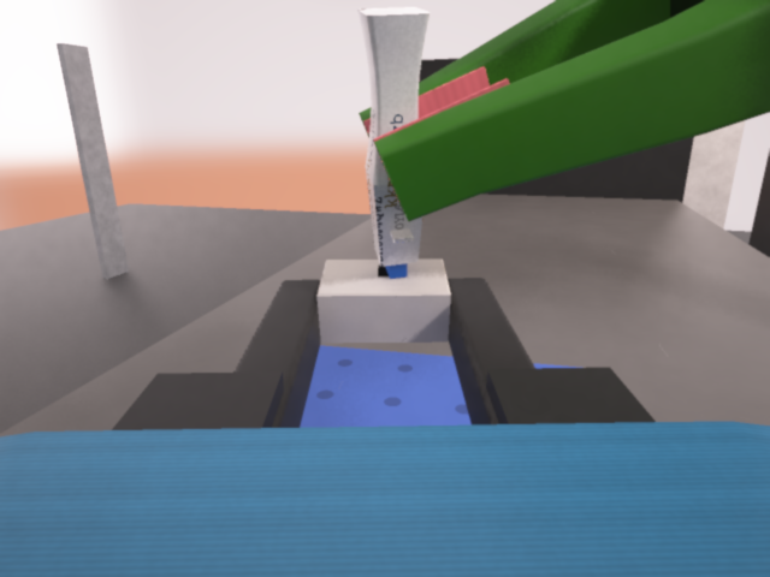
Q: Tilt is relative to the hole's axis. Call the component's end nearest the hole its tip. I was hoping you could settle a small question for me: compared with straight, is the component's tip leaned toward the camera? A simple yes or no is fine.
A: No
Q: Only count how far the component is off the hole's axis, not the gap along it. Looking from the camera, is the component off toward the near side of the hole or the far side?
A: Near side
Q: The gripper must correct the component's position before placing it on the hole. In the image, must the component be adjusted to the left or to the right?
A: To the left
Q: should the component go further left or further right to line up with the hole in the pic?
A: further left
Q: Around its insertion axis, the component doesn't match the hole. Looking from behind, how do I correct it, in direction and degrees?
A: Clockwise by 11°
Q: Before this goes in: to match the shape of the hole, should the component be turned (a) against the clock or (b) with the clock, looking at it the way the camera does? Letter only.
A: b
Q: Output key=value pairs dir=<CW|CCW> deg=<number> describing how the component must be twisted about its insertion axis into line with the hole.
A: dir=CW deg=11
